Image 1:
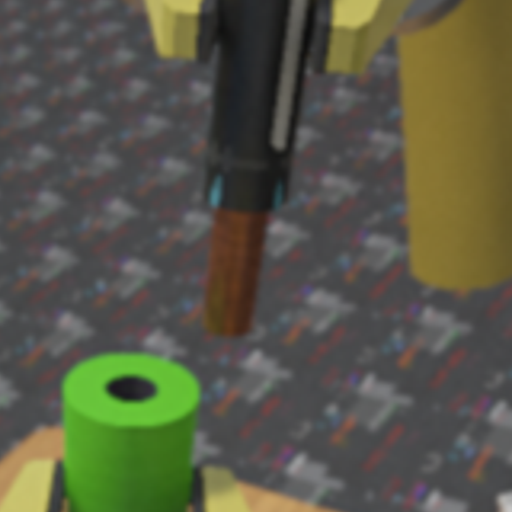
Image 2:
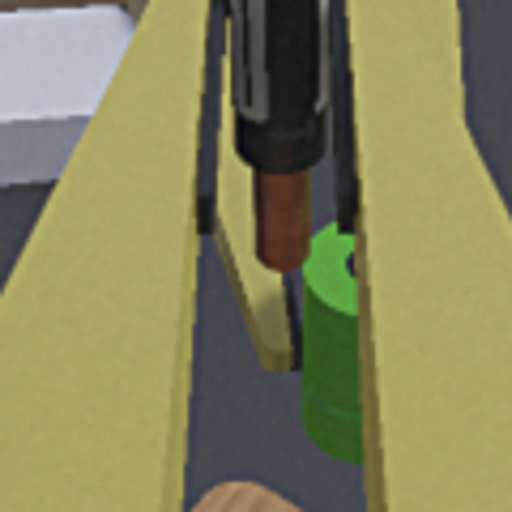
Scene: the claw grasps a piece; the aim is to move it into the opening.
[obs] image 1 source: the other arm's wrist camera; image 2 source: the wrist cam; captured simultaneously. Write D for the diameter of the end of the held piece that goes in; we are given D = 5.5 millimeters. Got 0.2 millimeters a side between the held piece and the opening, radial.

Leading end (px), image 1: [226, 326]
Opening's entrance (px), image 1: [131, 388]
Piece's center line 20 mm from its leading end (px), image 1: [251, 132]
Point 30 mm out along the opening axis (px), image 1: [142, 94]
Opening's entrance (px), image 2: [374, 265]
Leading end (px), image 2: [283, 252]
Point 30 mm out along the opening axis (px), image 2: [391, 24]
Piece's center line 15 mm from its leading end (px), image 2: [280, 134]
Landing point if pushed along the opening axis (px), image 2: [282, 297]
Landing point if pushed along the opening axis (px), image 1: [221, 376]

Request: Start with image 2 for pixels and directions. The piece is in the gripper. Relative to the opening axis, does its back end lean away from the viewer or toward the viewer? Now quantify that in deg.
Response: Toward, 1°

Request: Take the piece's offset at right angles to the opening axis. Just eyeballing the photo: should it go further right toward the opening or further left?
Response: It should go further right.

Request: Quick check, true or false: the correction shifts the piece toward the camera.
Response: False
